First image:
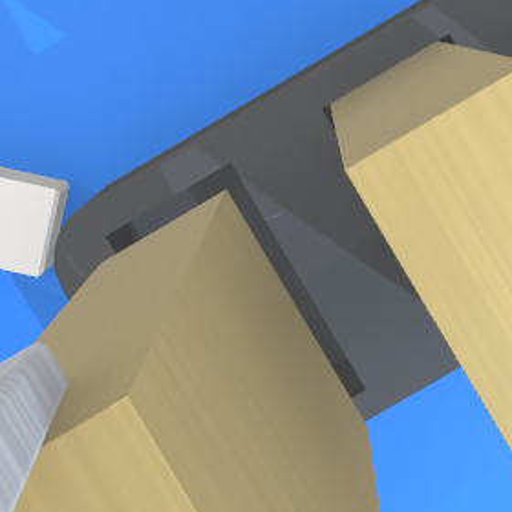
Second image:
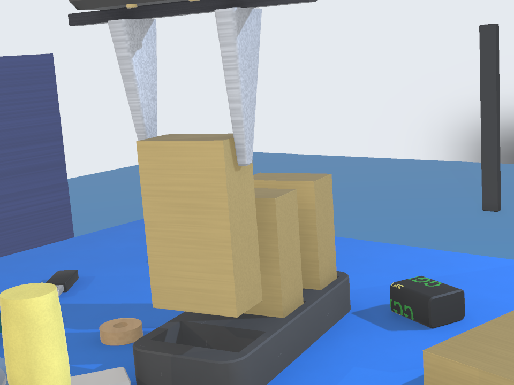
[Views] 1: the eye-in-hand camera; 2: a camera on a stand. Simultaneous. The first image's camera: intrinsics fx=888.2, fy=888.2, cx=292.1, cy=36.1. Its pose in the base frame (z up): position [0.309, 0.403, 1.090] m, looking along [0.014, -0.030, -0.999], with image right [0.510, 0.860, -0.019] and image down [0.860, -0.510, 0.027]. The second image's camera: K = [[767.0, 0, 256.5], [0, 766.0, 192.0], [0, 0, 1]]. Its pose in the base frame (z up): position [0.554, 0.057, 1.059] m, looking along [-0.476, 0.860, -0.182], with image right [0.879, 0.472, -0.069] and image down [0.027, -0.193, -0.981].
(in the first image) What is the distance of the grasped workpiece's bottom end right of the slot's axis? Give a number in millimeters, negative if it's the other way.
1.1

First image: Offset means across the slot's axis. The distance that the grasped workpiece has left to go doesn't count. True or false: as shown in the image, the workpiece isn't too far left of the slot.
True

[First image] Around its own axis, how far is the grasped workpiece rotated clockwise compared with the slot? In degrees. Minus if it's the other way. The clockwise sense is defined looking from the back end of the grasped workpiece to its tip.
0

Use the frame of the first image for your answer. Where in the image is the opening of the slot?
(235, 312)

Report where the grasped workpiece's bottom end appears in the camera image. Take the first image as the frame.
(234, 345)

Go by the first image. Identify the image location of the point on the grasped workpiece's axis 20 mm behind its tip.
(223, 394)

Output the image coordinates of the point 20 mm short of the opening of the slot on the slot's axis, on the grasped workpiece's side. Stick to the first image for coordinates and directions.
(225, 352)

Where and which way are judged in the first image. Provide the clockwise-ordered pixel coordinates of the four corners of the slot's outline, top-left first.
(105, 236), (230, 162), (366, 389), (240, 462)

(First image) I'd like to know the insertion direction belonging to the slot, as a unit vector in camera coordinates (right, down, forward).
[0.02, -0.03, 1.00]

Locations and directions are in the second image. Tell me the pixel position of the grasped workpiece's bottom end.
(207, 304)

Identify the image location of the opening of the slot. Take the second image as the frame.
(208, 335)

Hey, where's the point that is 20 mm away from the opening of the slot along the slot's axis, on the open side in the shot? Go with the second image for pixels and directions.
(204, 297)

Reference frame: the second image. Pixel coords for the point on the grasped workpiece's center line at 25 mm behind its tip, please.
(203, 255)

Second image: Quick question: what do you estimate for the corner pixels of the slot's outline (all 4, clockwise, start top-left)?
(149, 339), (181, 320), (266, 331), (238, 352)

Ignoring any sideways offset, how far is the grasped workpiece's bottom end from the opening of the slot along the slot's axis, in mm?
16.3 mm

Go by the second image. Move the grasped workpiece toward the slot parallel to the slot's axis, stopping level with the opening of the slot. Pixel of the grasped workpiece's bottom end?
(210, 335)

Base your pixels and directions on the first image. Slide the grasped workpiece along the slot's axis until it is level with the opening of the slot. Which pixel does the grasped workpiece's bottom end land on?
(241, 313)
